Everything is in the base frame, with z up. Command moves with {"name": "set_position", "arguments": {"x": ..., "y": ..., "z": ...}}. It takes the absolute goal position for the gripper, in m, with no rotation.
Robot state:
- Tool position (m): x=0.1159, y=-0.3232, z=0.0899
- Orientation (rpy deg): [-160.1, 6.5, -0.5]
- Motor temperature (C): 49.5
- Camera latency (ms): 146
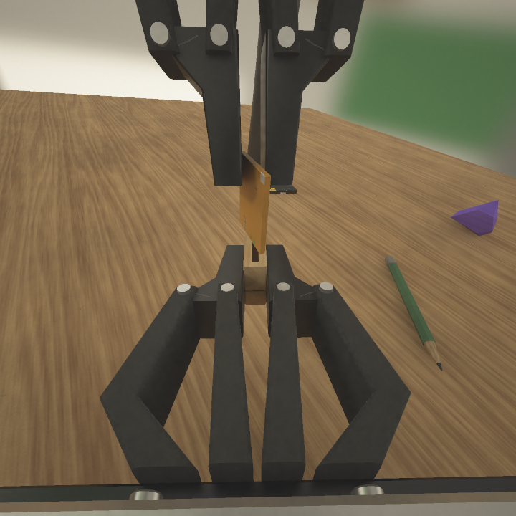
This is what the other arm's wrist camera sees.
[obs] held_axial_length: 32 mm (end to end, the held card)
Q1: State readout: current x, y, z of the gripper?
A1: x=0.1159, y=-0.3232, z=0.0899
